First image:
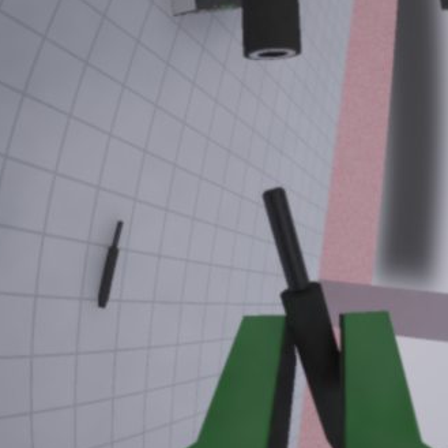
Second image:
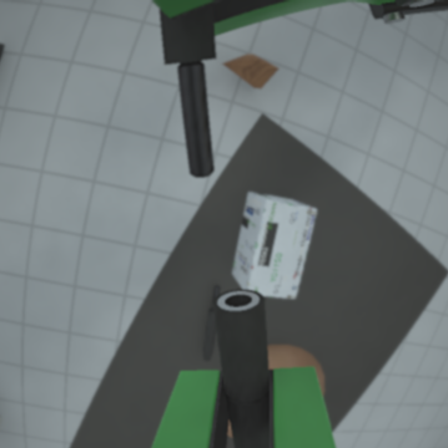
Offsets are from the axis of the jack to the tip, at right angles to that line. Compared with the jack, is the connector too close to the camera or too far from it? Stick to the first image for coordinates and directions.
Too far
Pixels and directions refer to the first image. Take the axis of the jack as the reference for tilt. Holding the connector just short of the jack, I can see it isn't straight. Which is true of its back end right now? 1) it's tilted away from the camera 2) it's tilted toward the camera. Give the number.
2
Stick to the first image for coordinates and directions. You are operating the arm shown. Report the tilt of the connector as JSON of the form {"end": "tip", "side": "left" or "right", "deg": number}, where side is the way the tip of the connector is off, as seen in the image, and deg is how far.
{"end": "tip", "side": "left", "deg": 10.7}
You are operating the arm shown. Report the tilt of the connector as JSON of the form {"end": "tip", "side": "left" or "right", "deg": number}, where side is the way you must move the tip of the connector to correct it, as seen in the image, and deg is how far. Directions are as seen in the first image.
{"end": "tip", "side": "right", "deg": 10.7}
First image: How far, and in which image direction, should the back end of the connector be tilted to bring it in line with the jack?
10.7° to the left
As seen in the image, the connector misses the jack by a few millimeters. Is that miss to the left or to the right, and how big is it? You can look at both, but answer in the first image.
To the left, 1 mm
